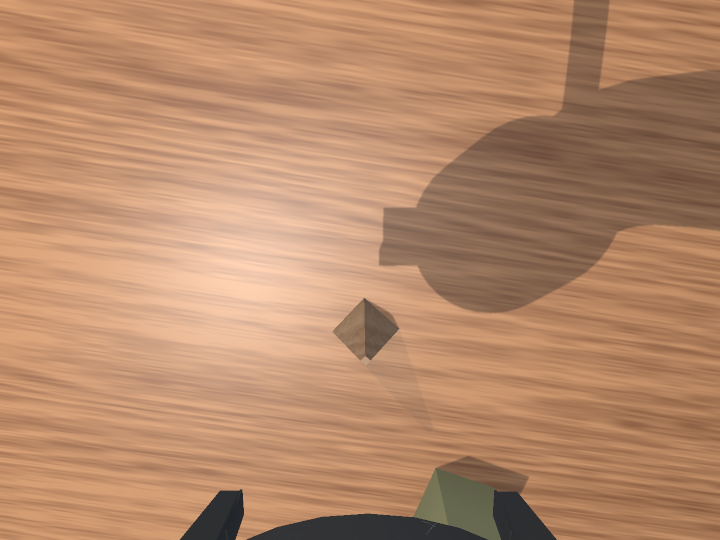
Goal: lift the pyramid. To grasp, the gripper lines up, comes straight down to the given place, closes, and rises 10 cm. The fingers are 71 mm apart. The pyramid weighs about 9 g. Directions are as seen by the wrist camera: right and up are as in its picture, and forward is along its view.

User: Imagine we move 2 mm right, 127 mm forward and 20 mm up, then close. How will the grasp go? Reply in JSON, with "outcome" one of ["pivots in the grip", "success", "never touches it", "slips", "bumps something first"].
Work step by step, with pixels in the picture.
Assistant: Open fingertips: (301, 354) and (433, 354)
Their height above the table: 38 mm
Way in: clear.
The fingers overlap it by 9 mm from their tips.
Width at the pads: 11 mm
Once gripped, the pads press on it about 20° from head-on.
Weight: about 9 g
Center of mass: (365, 337), 0 mm horizontally from the middle of where it's gripped
The pads can hold that.
Answer: {"outcome": "success"}

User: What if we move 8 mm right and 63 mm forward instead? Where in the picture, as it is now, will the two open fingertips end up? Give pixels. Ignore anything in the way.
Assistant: (297, 431) and (471, 431)

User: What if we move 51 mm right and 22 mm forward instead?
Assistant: (413, 470) and (630, 470)

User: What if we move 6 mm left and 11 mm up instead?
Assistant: (222, 461) and (472, 462)
